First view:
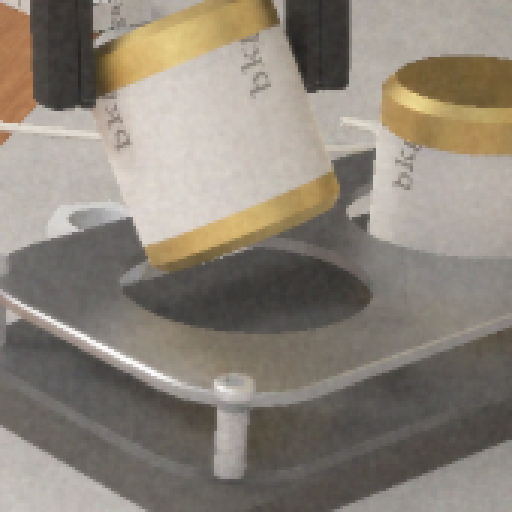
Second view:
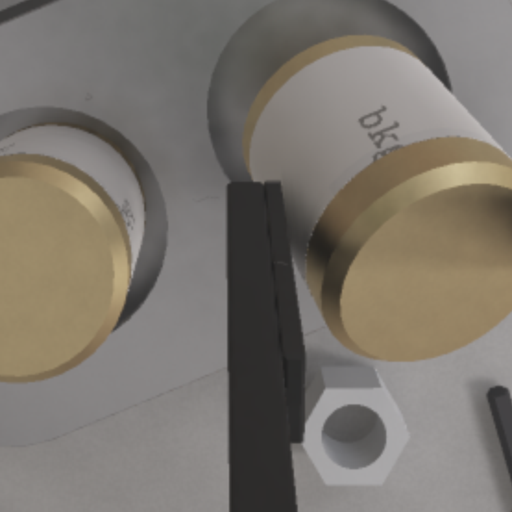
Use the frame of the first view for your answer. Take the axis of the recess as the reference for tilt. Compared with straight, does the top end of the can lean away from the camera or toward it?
away

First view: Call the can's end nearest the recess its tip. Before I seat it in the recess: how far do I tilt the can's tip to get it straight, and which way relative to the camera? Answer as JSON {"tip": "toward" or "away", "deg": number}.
{"tip": "away", "deg": 17}

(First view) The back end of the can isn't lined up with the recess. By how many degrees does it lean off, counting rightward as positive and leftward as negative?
-24°
